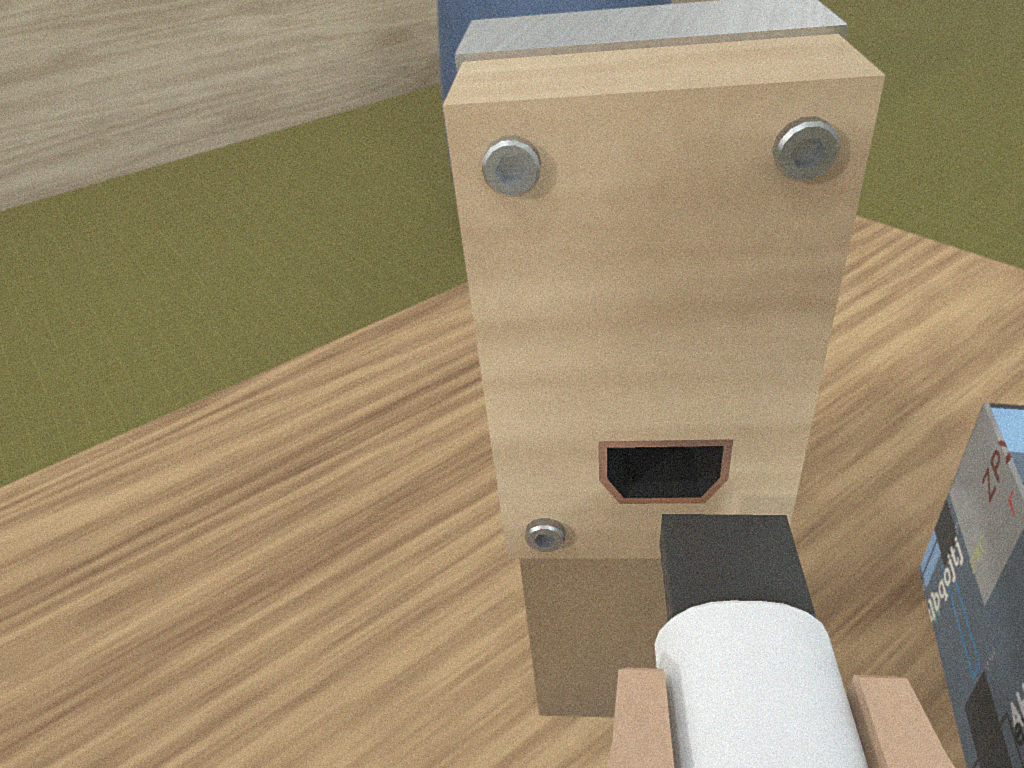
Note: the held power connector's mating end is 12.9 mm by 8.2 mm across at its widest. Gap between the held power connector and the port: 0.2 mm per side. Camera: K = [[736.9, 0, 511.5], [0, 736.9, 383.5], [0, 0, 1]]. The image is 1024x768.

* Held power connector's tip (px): [719, 538]
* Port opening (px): [663, 472]
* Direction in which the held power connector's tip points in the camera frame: [0.07, -0.61, 0.79]
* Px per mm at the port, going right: 8.5
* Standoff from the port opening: 9.0 mm
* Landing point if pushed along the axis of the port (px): [708, 479]
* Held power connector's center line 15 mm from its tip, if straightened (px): [742, 662]
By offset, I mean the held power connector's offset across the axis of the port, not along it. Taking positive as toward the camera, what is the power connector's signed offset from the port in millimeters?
-2.0 mm
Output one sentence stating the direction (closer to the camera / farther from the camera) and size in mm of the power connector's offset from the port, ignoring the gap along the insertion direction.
The power connector is 2.0 mm farther from the camera.
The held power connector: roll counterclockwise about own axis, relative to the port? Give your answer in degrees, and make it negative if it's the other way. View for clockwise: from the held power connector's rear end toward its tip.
-1
